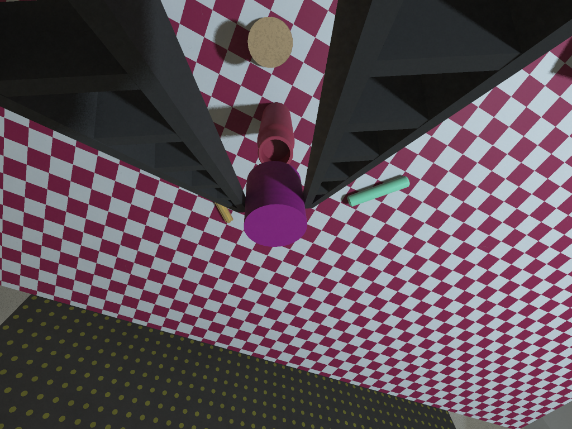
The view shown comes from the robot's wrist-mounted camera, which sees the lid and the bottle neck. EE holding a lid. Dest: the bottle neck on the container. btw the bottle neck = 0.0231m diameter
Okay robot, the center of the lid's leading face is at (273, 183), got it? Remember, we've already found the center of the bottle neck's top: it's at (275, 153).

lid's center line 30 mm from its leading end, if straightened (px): (272, 213)
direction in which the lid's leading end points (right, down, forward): [-0.05, -0.71, 0.70]
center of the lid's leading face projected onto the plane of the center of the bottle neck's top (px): (274, 153)
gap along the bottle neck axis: 46.1 mm
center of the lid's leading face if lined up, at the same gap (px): (274, 183)

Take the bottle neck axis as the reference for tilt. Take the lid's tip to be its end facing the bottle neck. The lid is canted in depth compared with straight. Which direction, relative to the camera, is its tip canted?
Toward the camera
